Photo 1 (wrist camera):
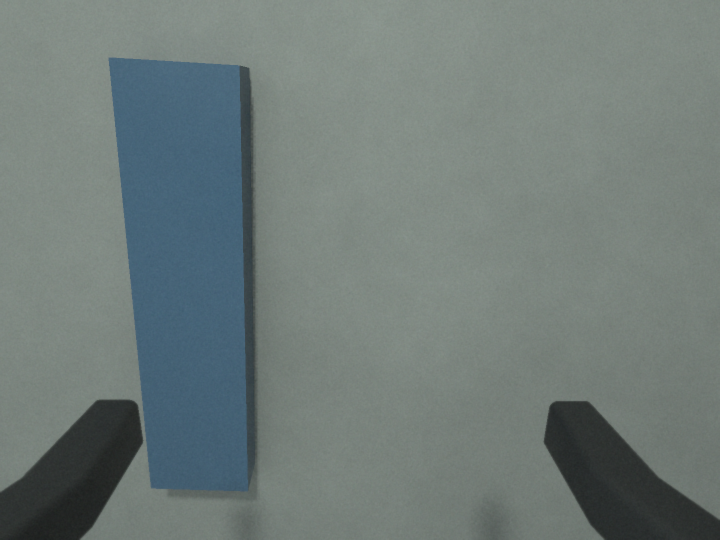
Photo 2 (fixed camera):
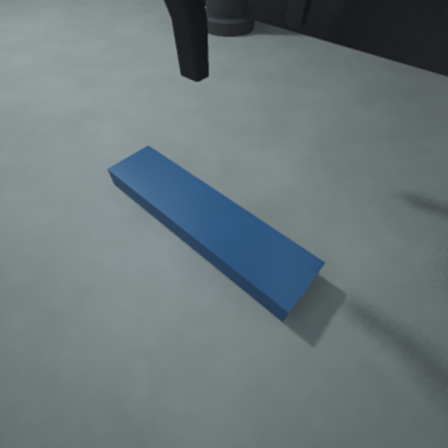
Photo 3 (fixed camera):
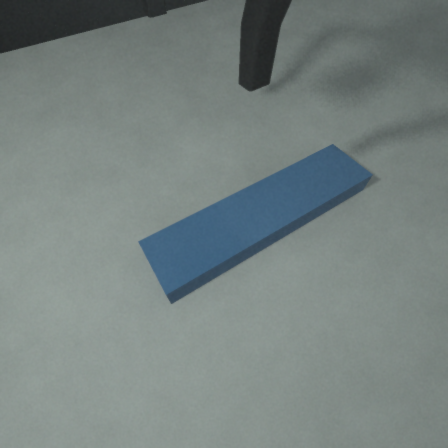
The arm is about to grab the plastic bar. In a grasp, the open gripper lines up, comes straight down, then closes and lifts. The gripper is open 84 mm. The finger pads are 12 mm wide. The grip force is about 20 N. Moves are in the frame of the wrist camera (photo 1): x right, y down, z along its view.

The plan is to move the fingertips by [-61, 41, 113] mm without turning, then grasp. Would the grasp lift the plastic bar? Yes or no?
Yes

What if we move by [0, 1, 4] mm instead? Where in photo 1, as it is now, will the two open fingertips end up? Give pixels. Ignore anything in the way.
[149, 423] and [539, 424]

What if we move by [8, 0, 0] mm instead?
[179, 423] and [584, 424]

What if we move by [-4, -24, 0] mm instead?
[121, 306] and [527, 309]

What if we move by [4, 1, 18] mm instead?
[187, 405] and [534, 406]

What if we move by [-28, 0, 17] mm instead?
[54, 402] and [406, 403]

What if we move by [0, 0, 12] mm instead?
[163, 408] and [527, 409]

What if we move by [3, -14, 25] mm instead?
[194, 340] and [522, 342]
